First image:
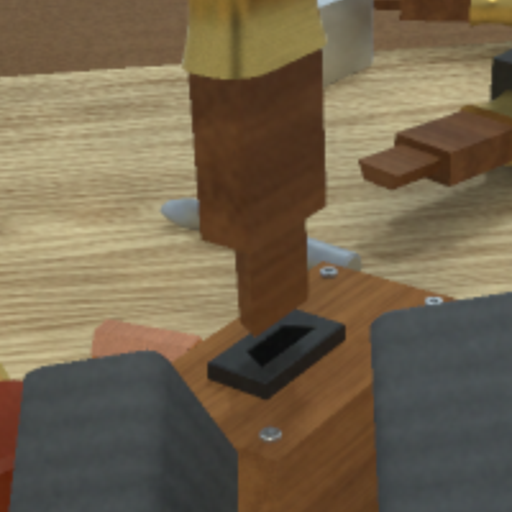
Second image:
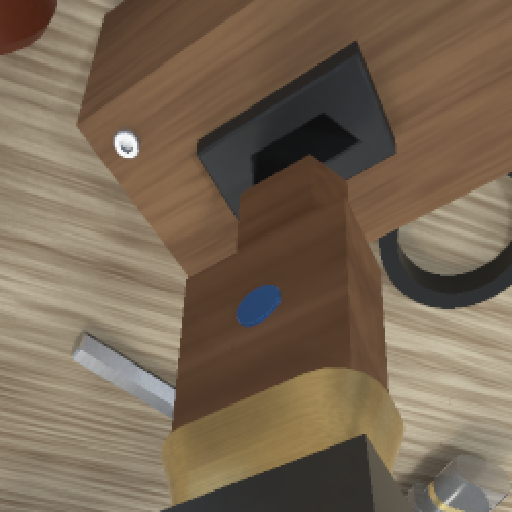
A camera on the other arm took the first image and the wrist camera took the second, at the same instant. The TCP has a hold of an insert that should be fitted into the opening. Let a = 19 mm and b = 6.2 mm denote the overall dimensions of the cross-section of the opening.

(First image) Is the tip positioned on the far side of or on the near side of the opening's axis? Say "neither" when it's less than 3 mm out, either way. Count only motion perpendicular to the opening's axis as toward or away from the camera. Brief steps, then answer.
The first image: tip at [270, 315], opening at [277, 341]
The second image: tip at [284, 190], opening at [296, 154]
Let g be the gap along the axis, d the offset away from the first image's camera, and s the offset to the right in the first image
s ≈ -1.2 mm
In the first image it looks 5.4 mm out along the axis: 0.87 g + 0.5 d = 5.4
In the second image it looks 4.5 mm out along the axis: 0.46 g - 0.81 d + 0.36 s = 4.5
Solving: g = 7.3 mm, d = -1.9 mm
Answer: neither
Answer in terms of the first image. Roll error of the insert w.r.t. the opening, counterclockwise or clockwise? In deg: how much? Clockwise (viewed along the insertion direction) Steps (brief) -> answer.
Across its tip, its midline runs from [259, 311] to [281, 318]
Matched to the opening, that would run from [259, 311] to [281, 318]
So it's rolled about 0°
Answer: 0 degrees
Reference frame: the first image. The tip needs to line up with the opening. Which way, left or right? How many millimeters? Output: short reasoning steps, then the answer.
Tip at [270, 315], opening at [277, 341]
Gap along the axis ≈ 7.3 mm
Pushed straight in, it lands at [271, 346]
Its miss has a component of 5.9 px left
Scale that way ≈ 4.91 px/mm
Offset = 5.9 / 4.91 = 1.2 mm
Answer: right, 1.2 mm
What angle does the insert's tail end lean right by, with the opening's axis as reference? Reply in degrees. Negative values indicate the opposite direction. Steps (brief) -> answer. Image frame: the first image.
Tip at [270, 315]
50 mm back along its center line: [257, 65]
If it were straight, that would be at [258, 64]
The difference has a component of 1.5 px left
At about 5.69 px/mm, that's 1.5 / 5.69 = 0.3 mm
Its tail end leans asin(0.3 / 50) = 0° that way
Answer: 0
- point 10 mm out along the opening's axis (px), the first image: [275, 298]
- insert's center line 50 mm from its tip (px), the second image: [280, 434]
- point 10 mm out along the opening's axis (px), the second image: [297, 192]
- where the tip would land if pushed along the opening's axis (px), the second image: [284, 163]
